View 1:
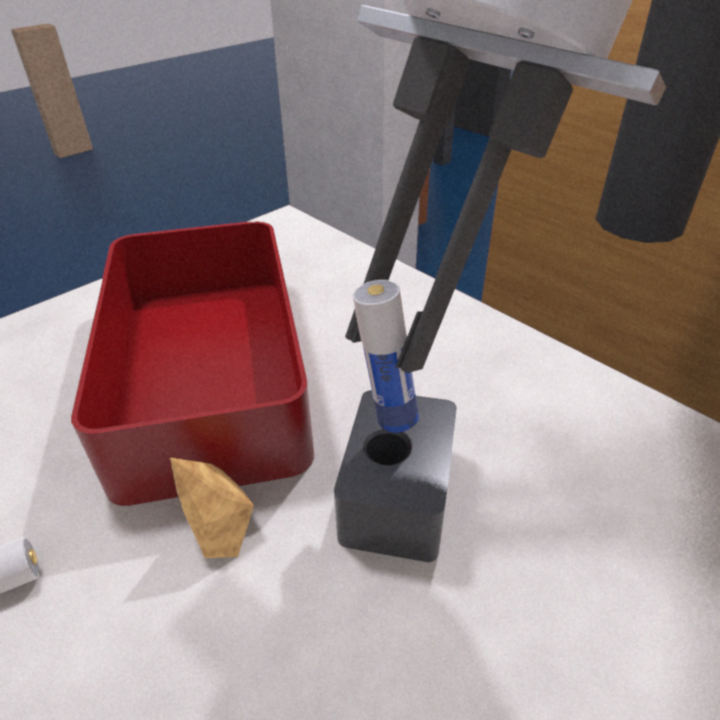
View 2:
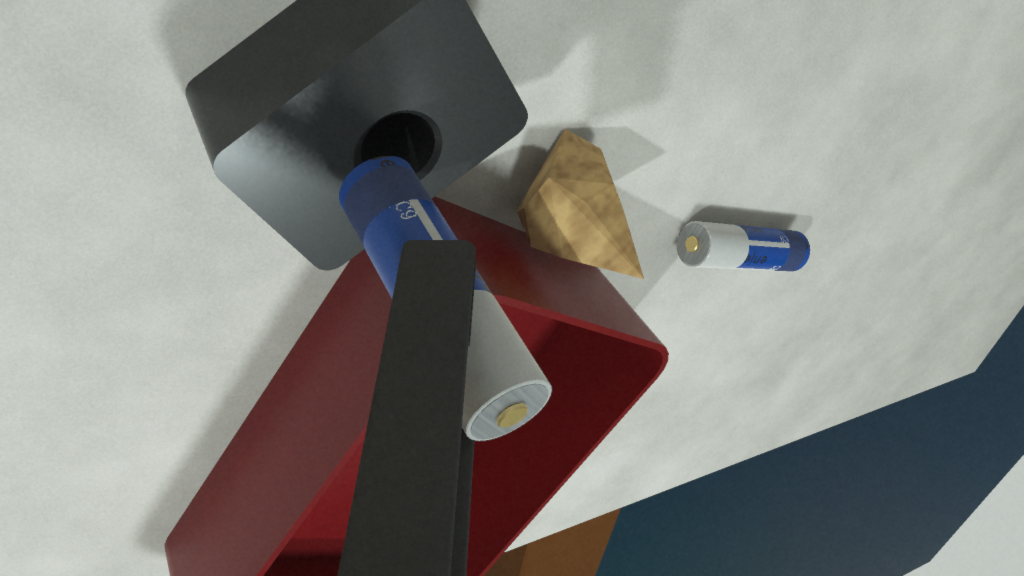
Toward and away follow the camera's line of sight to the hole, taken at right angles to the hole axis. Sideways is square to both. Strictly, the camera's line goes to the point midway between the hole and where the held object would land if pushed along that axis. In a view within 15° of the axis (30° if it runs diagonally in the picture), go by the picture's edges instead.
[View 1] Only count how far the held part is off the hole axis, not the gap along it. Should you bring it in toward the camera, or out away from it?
In toward the camera
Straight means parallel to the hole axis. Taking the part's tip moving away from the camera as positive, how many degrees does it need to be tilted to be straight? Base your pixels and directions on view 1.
4°
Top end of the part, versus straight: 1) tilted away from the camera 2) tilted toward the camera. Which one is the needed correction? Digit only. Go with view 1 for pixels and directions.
2
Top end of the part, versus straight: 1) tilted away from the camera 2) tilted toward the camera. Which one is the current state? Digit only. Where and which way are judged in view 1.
1
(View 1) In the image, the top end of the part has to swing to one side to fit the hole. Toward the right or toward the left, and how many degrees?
Toward the right, 9°
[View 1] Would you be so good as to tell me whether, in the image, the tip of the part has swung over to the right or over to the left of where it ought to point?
It has swung 9° over to the right.
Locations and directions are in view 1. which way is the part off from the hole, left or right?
right
